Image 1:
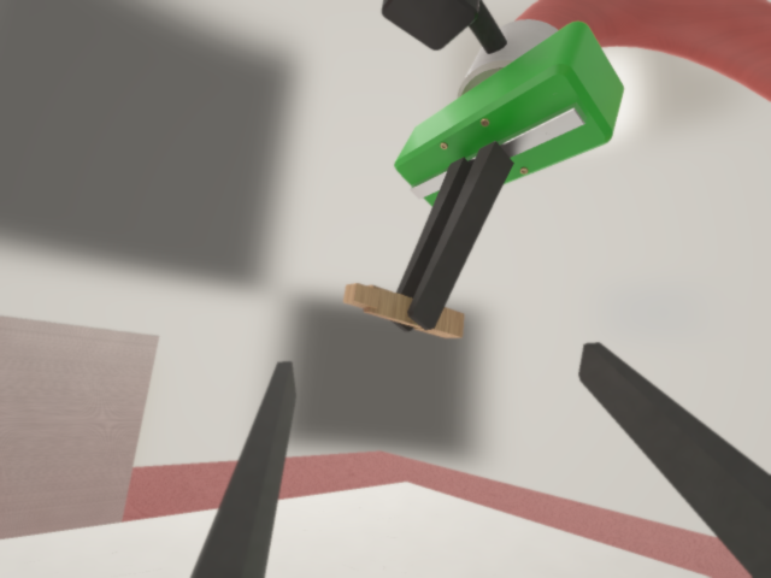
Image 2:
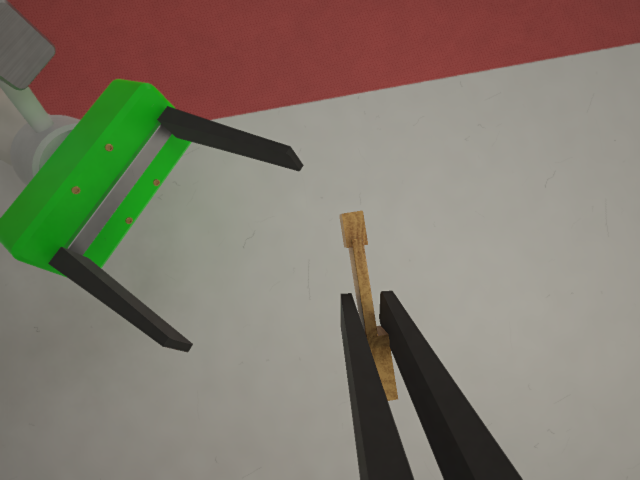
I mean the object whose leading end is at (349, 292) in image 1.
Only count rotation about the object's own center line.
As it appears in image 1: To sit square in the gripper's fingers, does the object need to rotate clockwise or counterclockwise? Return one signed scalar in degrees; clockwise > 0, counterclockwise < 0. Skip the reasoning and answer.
-1
